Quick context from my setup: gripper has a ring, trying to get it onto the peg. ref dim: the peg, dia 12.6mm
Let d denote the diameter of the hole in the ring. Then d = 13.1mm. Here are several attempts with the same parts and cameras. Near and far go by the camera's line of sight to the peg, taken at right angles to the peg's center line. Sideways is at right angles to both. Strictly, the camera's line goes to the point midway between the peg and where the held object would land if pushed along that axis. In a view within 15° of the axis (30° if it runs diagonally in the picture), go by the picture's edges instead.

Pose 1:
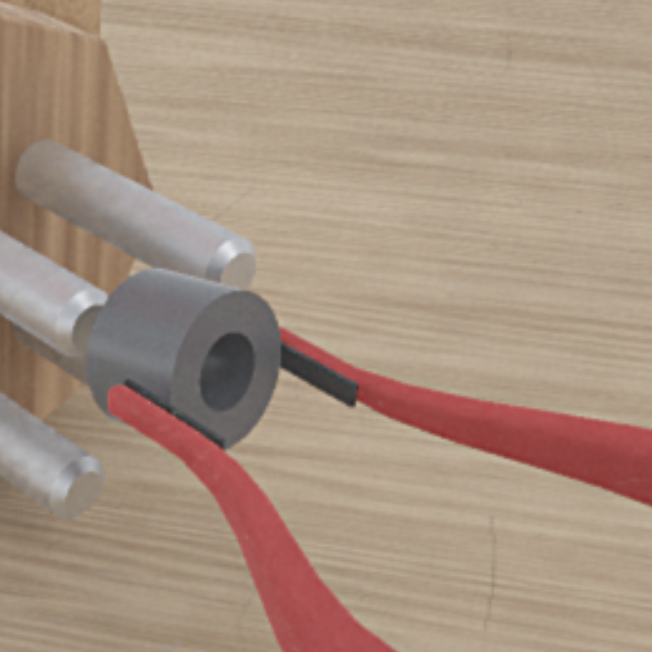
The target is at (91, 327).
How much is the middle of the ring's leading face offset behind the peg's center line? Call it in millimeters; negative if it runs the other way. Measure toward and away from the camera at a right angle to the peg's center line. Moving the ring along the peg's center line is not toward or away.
1.3

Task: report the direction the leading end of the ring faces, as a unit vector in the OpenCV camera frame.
[-0.63, -0.23, 0.74]

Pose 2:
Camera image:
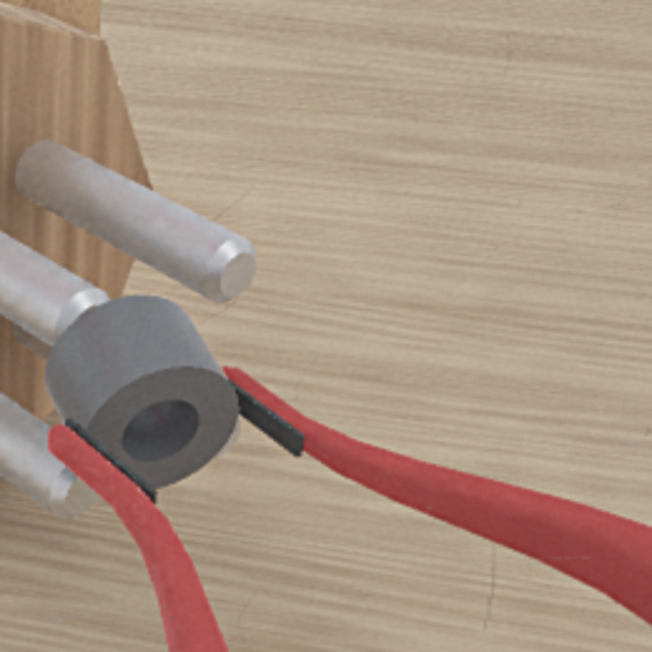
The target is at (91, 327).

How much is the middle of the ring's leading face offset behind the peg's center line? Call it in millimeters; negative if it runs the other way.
-0.7

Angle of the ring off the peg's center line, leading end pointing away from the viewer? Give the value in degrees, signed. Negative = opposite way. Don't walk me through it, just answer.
7

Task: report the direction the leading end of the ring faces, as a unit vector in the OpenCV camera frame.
[-0.26, -0.63, 0.73]

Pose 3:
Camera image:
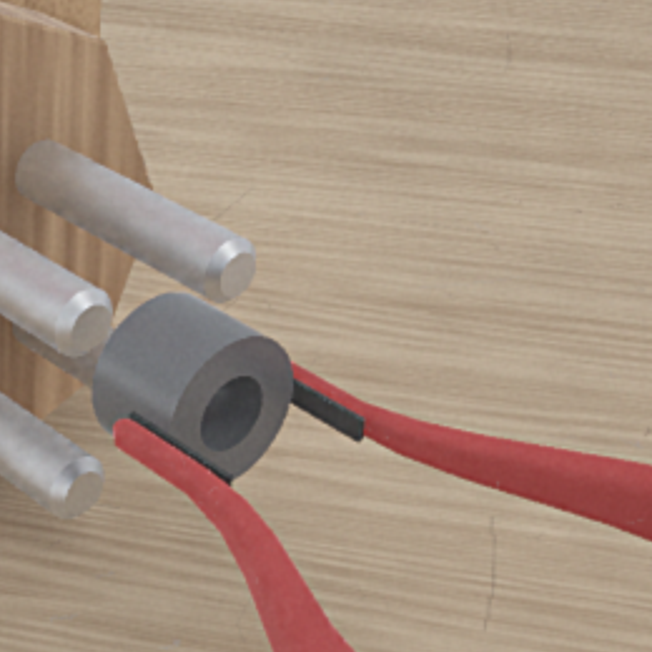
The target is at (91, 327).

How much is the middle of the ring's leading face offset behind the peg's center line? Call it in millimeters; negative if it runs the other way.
0.0

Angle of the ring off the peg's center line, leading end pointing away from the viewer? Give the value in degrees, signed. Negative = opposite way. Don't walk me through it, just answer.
0

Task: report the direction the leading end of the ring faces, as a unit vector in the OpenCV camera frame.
[-0.56, -0.40, 0.72]

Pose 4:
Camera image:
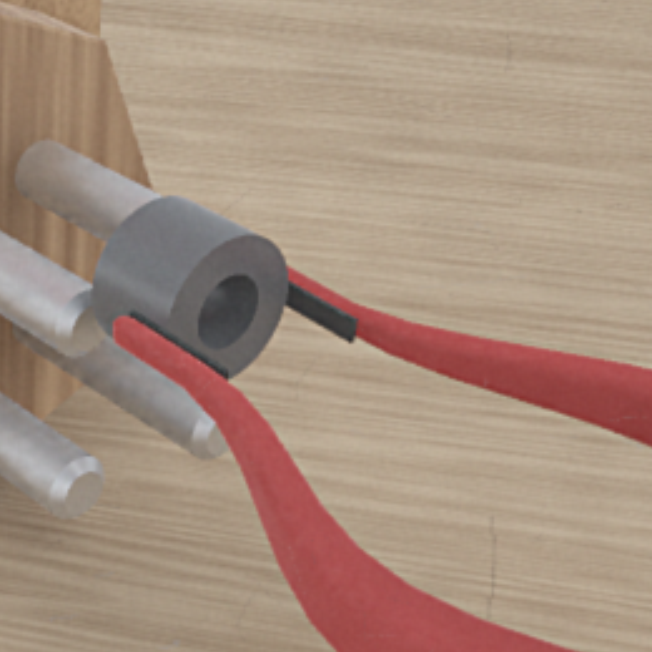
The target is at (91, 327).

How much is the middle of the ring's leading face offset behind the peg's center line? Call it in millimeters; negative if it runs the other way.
0.6

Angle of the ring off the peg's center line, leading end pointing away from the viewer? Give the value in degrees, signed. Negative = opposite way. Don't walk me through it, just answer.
0

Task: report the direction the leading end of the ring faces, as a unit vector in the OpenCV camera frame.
[-0.56, -0.40, 0.72]

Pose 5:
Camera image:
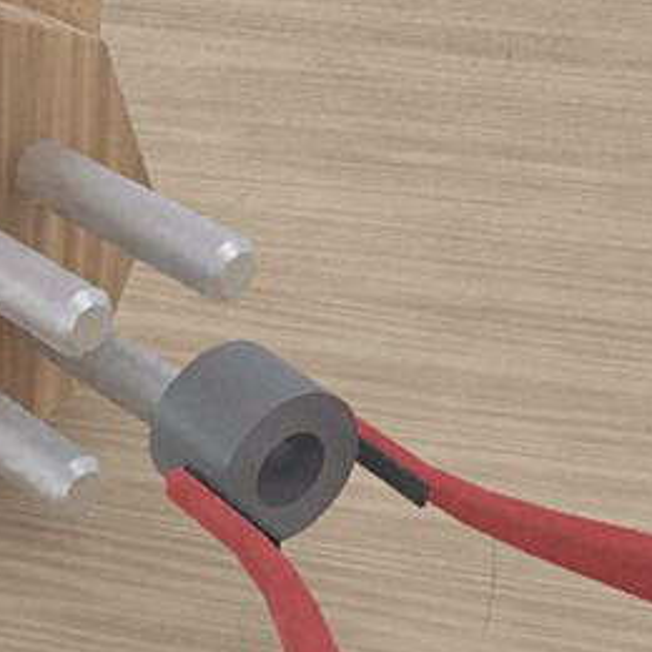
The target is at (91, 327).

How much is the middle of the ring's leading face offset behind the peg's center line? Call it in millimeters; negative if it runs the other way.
3.2

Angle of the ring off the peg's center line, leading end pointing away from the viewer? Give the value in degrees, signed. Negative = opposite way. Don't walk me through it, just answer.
4

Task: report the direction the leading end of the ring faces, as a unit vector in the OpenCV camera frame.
[-0.48, -0.44, 0.76]

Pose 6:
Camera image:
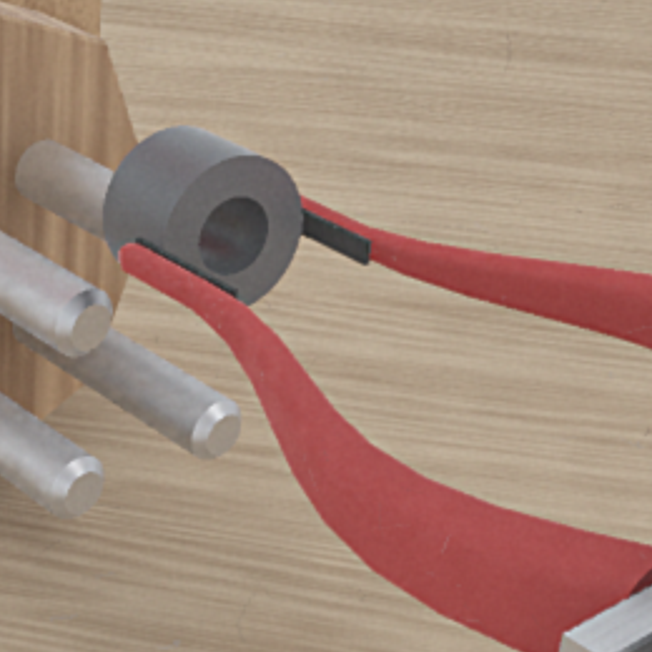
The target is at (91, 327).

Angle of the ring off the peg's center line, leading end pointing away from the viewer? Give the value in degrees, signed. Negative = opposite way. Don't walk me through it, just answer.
11

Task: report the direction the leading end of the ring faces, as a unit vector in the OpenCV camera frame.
[-0.42, -0.36, 0.83]

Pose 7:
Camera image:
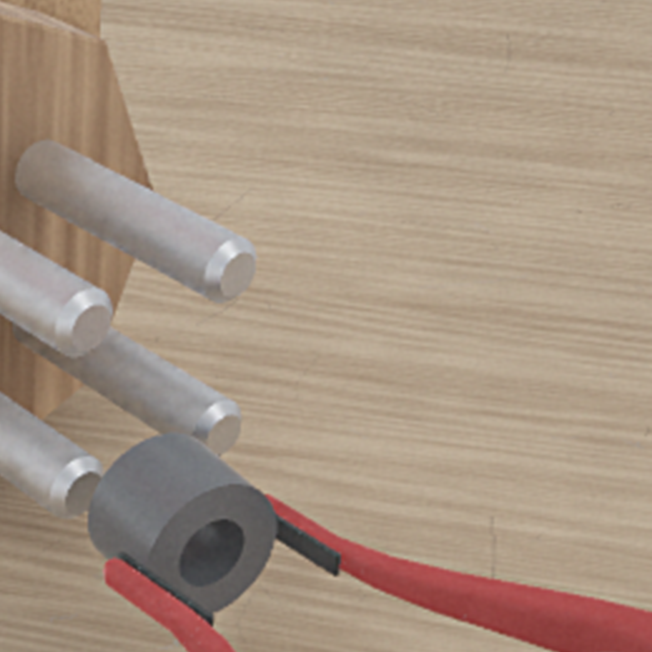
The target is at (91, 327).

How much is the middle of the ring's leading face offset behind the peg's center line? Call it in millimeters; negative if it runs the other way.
25.8

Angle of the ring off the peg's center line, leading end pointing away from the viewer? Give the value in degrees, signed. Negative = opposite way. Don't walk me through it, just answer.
6

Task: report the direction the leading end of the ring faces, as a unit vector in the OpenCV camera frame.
[-0.44, -0.43, 0.79]

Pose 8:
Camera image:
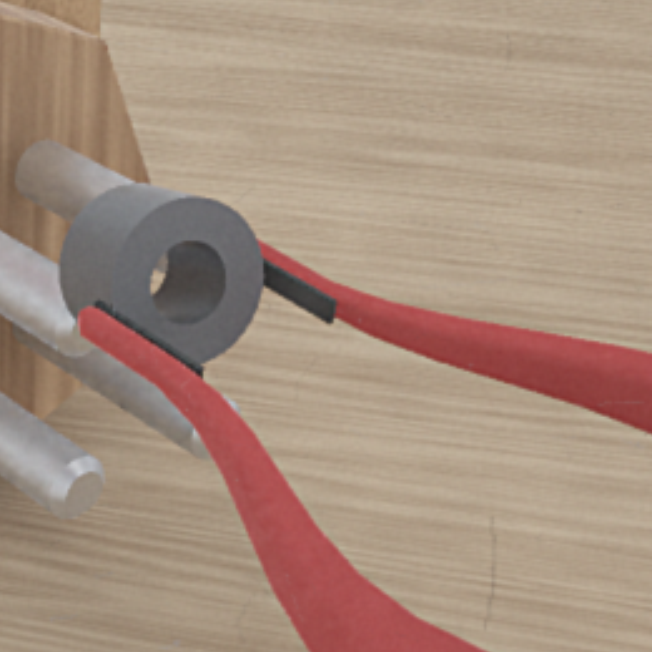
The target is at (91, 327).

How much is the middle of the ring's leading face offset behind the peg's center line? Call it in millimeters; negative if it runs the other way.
-9.4

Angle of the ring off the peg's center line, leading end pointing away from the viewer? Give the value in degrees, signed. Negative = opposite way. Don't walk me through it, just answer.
19

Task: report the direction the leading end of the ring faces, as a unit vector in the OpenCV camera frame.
[-0.36, -0.20, 0.91]
